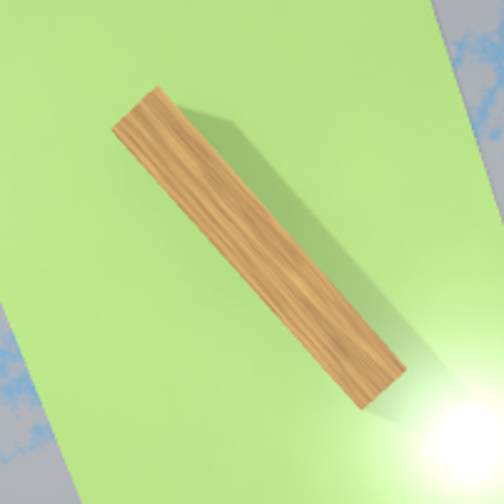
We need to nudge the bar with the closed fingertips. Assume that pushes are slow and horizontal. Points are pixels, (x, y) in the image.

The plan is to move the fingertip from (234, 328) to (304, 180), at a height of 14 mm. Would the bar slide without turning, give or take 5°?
No
